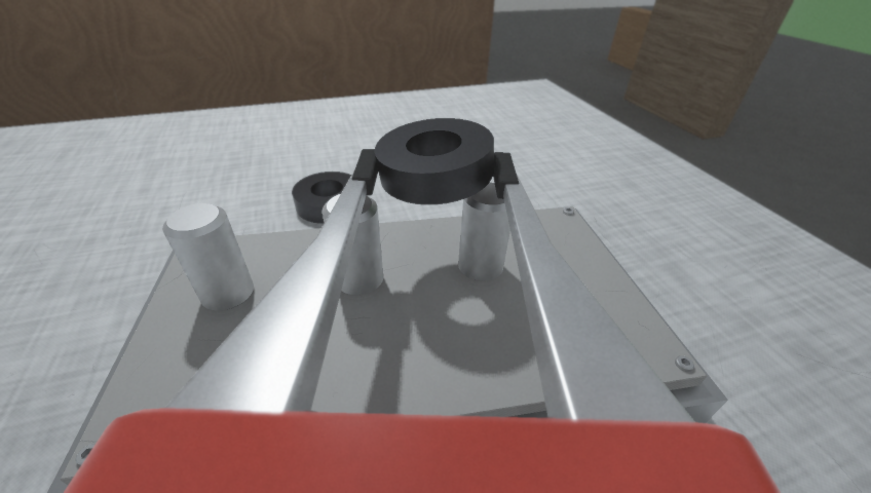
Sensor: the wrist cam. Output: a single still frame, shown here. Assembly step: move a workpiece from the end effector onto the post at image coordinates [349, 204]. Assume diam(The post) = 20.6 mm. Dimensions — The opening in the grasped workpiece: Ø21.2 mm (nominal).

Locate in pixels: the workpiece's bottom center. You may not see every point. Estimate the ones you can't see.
[436, 172]

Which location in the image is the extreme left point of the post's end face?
[326, 205]

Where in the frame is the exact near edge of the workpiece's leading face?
[443, 204]

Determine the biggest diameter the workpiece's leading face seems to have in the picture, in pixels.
113

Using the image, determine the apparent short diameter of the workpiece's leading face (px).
58

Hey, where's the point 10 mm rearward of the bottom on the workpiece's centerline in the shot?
[434, 149]

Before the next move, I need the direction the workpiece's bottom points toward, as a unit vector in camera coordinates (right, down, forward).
[0.09, 0.76, 0.65]

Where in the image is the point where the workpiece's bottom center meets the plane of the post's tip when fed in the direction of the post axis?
[436, 183]

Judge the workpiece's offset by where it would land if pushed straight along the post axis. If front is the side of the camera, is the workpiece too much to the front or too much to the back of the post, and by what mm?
Too much to the back, 12.3 mm.

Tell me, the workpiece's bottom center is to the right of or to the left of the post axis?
Right
